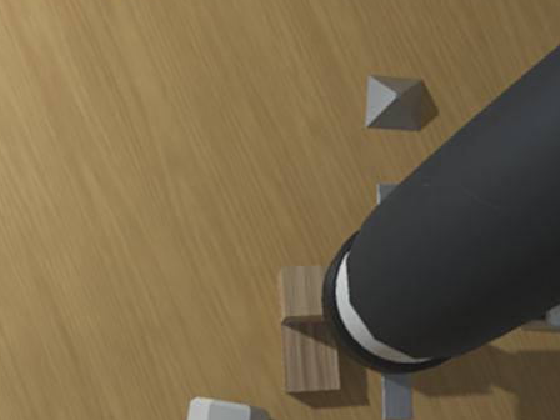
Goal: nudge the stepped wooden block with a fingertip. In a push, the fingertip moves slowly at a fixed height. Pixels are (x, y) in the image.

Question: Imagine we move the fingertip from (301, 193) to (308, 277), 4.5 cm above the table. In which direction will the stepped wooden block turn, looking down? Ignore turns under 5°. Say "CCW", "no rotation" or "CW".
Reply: no rotation

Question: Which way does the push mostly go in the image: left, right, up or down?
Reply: down
